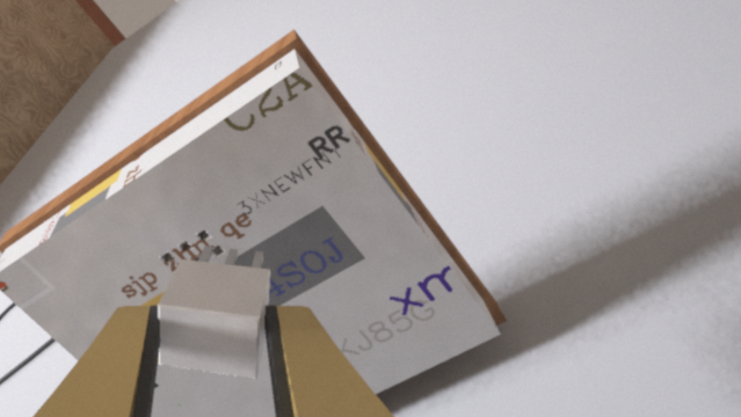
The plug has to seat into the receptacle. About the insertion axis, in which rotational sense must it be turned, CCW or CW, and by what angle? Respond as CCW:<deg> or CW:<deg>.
CCW:38

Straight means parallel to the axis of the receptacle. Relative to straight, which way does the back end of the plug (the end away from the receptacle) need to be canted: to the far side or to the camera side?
Far side

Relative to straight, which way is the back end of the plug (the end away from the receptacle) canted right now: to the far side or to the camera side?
Camera side

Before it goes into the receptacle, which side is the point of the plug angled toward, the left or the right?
It's angled toward the right.

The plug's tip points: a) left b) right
b

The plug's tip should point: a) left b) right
a

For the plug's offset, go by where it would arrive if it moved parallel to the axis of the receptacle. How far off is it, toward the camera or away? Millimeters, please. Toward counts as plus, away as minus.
+7.5 mm

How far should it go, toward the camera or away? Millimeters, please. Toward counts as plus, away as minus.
-7.5 mm

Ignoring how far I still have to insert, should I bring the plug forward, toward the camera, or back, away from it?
I should bring it back.

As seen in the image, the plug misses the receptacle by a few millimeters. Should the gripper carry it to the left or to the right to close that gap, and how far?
To the left, 8.7 mm

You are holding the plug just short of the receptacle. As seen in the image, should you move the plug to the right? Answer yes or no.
No

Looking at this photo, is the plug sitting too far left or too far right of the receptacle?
It's sitting too far right.
